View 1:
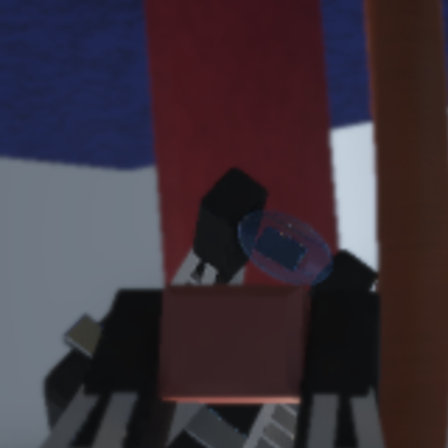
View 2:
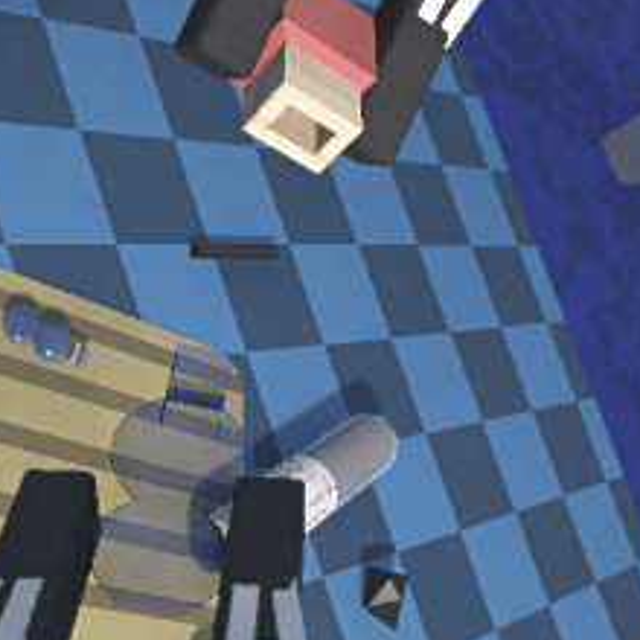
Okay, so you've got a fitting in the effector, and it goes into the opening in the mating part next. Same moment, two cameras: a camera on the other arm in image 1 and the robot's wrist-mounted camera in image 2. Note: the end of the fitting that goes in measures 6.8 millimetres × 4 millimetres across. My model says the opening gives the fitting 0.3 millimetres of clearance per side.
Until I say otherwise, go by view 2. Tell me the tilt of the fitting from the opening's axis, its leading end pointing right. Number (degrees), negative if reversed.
8

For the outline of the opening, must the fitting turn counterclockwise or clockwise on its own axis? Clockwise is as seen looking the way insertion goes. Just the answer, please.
clockwise

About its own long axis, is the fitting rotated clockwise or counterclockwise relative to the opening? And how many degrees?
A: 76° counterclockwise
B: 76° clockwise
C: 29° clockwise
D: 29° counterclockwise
D

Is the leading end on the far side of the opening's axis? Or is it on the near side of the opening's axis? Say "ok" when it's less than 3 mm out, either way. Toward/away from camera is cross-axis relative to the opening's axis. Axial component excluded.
far side

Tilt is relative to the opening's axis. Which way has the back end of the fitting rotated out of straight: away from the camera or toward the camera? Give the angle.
Away from the camera, 9°

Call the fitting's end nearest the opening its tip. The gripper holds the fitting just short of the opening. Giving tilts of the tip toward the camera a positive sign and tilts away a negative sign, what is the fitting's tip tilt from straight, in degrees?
+9°

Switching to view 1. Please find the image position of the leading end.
[278, 249]

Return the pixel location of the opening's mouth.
[258, 358]

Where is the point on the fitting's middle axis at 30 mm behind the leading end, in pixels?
[292, 246]

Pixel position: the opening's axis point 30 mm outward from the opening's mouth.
[283, 374]

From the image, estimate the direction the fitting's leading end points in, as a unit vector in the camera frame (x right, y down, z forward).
[0.05, 0.02, -1.00]

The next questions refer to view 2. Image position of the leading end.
[205, 355]

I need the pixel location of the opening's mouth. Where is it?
[302, 131]

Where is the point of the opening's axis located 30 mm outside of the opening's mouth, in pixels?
[299, 316]

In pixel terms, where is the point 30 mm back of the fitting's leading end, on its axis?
[152, 589]

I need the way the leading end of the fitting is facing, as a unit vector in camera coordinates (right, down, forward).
[0.14, -0.88, 0.45]

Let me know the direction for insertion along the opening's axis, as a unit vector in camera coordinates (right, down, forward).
[-0.01, -0.82, 0.57]

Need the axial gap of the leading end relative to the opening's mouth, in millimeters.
24.1 mm

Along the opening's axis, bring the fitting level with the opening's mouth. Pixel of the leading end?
[216, 215]

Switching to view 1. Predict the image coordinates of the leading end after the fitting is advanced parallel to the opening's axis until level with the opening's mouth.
[258, 215]
